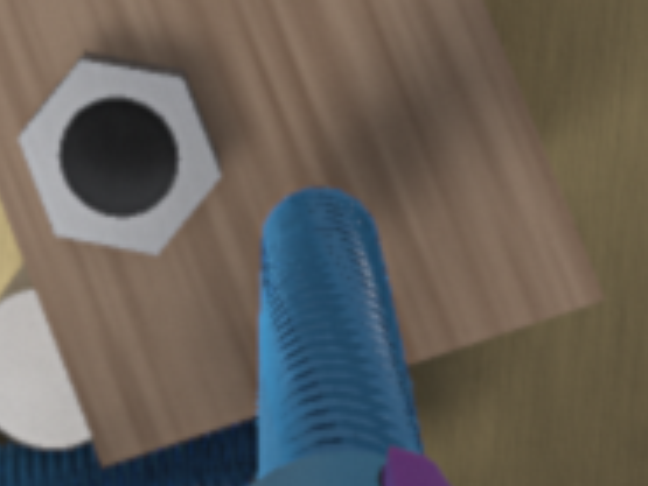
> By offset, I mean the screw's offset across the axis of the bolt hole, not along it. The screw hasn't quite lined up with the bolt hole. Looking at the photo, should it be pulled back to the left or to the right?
It should be pulled back to the left.
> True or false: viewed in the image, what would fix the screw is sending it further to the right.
False
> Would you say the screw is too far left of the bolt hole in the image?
No
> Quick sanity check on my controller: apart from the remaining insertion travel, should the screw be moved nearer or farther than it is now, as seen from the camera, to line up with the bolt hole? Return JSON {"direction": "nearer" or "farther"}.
{"direction": "nearer"}
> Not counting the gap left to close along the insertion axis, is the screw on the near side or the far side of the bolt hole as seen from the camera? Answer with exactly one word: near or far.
far
